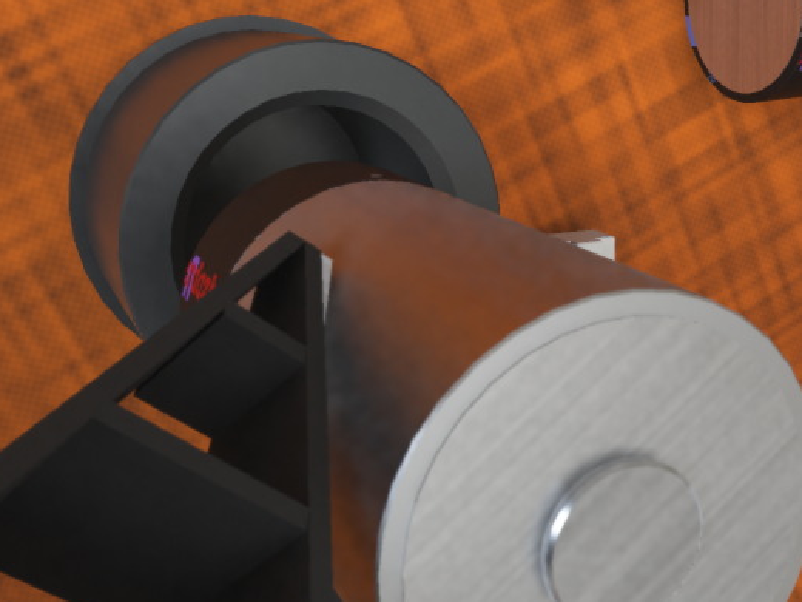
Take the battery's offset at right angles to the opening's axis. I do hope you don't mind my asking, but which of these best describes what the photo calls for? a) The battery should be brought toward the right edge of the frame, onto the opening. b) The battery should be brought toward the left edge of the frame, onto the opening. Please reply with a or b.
a

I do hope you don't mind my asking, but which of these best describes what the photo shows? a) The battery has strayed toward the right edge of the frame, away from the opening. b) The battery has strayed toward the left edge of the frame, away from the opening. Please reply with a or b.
b

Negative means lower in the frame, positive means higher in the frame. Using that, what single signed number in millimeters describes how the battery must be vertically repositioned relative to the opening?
+3.2 mm

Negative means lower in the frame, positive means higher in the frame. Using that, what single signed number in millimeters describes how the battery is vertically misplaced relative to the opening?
-3.2 mm

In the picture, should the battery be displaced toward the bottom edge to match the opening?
No
